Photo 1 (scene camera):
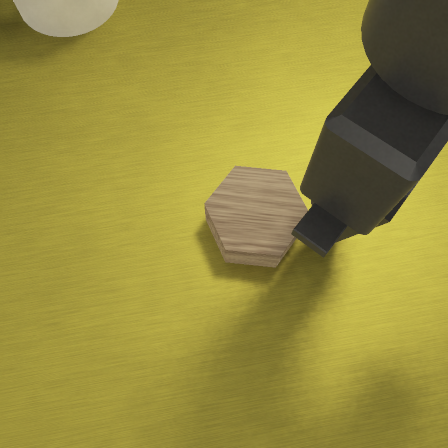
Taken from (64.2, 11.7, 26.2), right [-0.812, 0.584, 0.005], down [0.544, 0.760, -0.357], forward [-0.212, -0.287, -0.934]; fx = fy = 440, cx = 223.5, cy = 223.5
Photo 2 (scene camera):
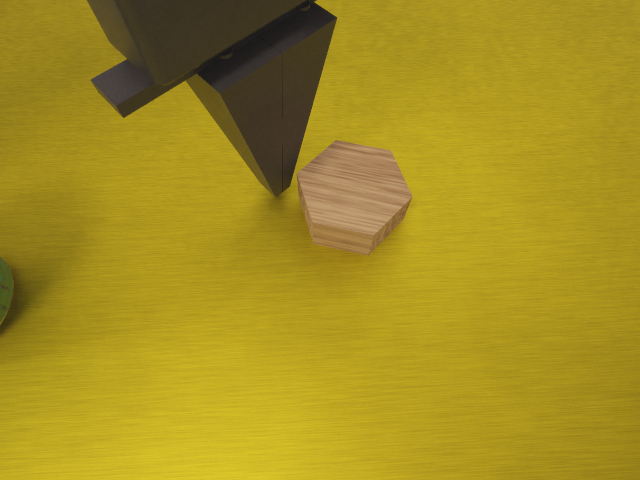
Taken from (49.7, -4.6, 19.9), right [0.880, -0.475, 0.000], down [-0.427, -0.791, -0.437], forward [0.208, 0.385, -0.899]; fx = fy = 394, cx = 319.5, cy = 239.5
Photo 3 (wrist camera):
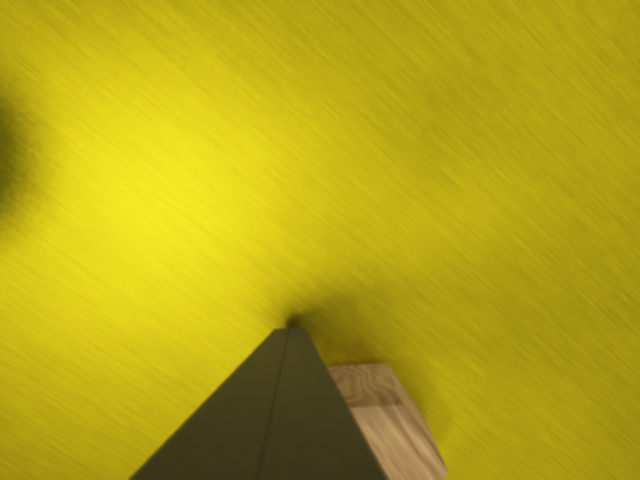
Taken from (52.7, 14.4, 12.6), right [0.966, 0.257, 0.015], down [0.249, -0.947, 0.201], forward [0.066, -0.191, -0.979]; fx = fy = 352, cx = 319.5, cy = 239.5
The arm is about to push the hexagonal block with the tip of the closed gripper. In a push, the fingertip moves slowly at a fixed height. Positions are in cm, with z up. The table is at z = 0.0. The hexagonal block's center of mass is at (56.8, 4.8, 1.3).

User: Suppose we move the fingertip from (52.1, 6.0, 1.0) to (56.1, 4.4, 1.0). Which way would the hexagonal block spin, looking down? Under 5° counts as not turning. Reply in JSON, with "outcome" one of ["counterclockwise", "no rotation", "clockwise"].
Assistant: {"outcome": "counterclockwise"}
